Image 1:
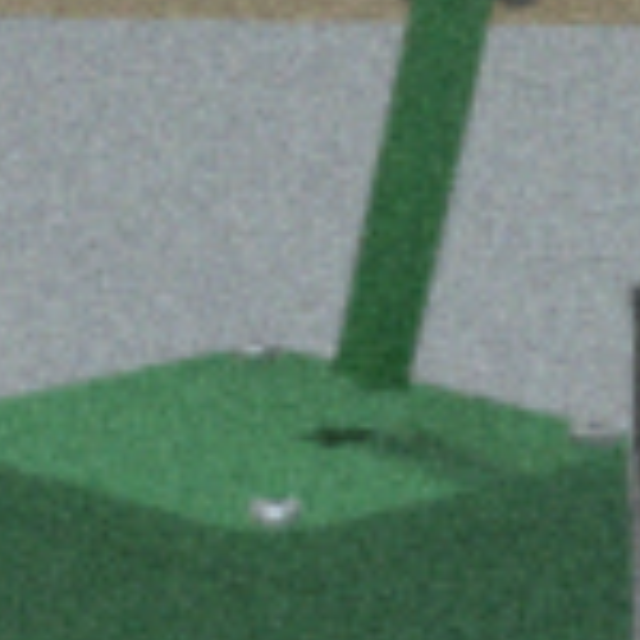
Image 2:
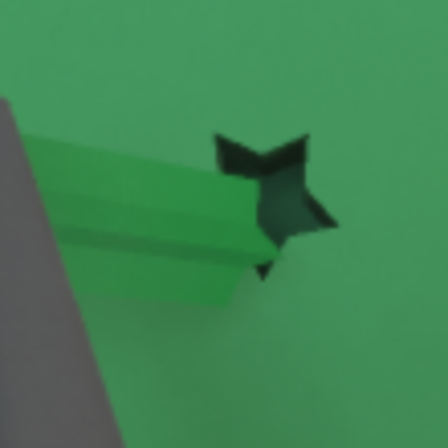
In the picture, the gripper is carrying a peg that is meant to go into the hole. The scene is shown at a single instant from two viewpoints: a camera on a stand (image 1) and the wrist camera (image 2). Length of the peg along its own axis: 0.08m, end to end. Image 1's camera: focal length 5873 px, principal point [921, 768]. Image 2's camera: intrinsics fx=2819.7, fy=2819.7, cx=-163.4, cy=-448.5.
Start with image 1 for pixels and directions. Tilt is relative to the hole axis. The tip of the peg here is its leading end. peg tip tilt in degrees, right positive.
-12

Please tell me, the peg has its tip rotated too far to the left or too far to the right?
Too far to the left.

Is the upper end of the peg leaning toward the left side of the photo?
No

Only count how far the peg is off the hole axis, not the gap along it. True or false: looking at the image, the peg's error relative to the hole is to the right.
True

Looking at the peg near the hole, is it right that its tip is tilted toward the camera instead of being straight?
No

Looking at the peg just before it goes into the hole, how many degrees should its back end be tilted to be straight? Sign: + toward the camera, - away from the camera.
-17°
